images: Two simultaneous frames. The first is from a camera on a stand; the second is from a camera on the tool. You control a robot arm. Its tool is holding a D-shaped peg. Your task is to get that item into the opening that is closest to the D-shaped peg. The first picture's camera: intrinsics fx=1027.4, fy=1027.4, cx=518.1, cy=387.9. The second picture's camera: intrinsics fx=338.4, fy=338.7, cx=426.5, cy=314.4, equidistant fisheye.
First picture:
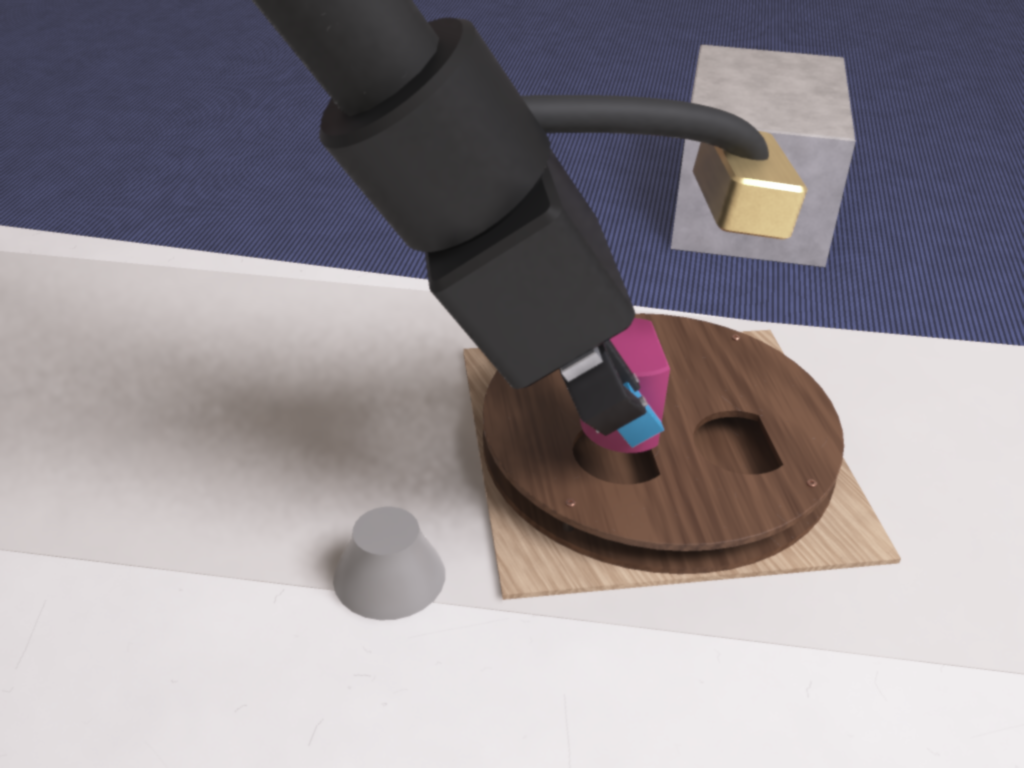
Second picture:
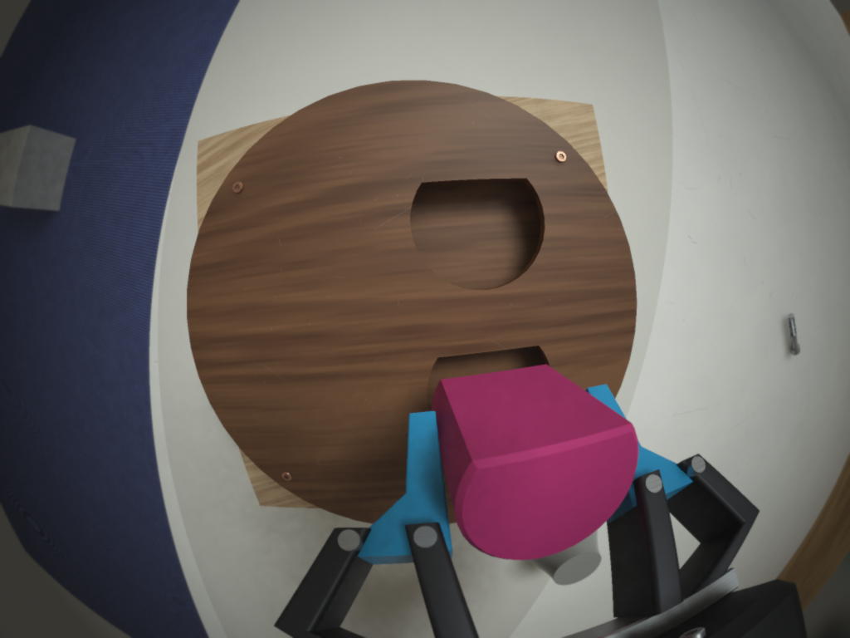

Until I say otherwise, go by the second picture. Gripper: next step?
Shift the D-shaped peg 0.0021 m right. Then guide it straight in.
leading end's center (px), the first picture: (624, 424)
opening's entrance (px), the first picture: (621, 450)
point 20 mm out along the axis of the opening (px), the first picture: (625, 417)
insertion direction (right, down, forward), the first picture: [-0.02, 0.79, 0.62]
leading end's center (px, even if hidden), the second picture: (495, 405)
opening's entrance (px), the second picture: (491, 390)
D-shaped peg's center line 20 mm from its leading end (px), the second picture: (516, 435)
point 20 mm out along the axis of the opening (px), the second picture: (507, 413)
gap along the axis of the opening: 0.0144 m
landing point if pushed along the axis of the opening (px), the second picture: (485, 389)
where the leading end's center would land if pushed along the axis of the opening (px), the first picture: (621, 447)
